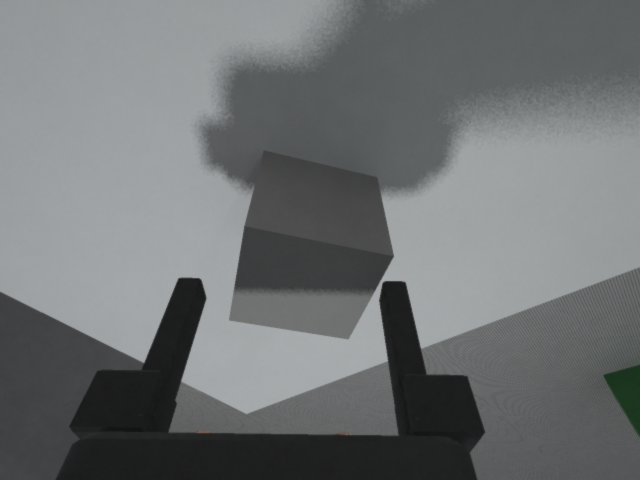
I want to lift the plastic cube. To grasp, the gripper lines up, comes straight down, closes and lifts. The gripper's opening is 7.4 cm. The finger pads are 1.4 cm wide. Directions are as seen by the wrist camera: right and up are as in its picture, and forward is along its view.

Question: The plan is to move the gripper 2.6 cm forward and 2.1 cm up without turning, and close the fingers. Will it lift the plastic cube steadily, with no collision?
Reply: No

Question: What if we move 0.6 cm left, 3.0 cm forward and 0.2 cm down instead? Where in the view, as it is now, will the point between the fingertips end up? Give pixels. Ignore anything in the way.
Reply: [285, 284]

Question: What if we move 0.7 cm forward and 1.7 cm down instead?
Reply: [294, 324]

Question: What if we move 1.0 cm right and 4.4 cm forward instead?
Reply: [317, 277]

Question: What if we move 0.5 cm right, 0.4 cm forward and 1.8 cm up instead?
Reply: [305, 245]

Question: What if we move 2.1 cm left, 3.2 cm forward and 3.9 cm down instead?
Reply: [255, 356]

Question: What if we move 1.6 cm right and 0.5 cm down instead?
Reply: [331, 300]

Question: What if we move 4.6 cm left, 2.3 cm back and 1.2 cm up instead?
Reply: [159, 262]
